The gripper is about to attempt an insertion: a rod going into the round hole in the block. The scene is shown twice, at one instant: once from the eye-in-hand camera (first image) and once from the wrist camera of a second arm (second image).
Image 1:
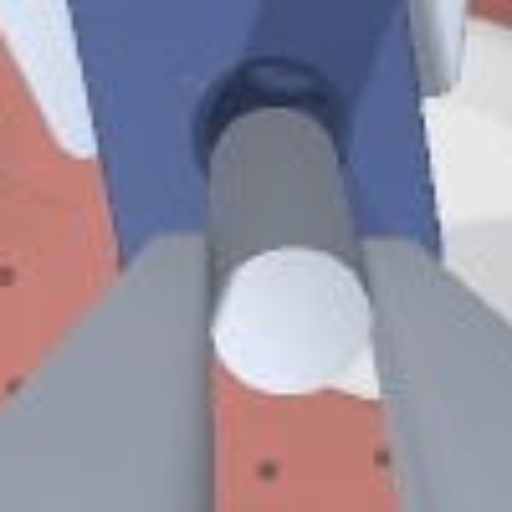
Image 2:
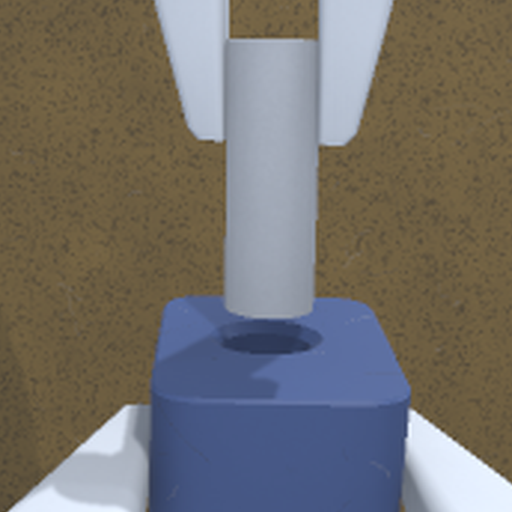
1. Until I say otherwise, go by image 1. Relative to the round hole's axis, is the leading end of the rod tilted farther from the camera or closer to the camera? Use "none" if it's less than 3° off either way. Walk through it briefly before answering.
Leading end at (273, 169)
30 mm back along its center line: (287, 286)
If it were straight, that would be at (287, 286)
The difference has a component of 0.0 px farther from the camera
At about 11.16 px/mm, that's 0.0 / 11.16 = 0.0 mm
Its rear end leans asin(0.0 / 30) = 0° that way
=> none
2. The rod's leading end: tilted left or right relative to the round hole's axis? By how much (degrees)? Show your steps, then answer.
Leading end at (273, 169)
30 mm back along its center line: (287, 286)
If it were straight, that would be at (287, 286)
The difference has a component of 0.0 px right
At about 12.09 px/mm, that's 0.0 / 12.09 = 0.0 mm
Its rear end leans asin(0.0 / 30) = 0° that way
=> 0°
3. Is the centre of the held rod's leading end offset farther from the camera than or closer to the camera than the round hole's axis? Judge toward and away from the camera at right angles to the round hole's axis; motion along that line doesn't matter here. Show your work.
Image 1: leading end at (273, 169), round hole at (271, 134)
Image 2: leading end at (268, 306), round hole at (266, 336)
Let g be the gap along the axis, d the offset away from image 1's camera, and s the offset to the right in image 1
s ≈ -0.2 mm
In image 1 it looks 3.4 mm out along the axis: 0.31 g + 0.95 d = 3.4
In image 2 it looks 4.3 mm out along the axis: 0.95 g + 0.3 d = 4.3
Solving: g = 3.8 mm, d = 2.3 mm
=> Farther
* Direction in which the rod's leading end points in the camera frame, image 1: [0.12, -0.26, 0.96]
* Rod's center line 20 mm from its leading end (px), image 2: (272, 166)
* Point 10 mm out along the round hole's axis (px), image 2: (268, 267)
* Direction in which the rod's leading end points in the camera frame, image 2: [0.02, 0.96, 0.27]
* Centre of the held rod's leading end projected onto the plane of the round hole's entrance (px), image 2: (267, 331)
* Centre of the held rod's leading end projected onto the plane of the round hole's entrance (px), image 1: (272, 156)
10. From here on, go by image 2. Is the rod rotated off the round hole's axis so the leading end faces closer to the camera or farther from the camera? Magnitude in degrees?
0°
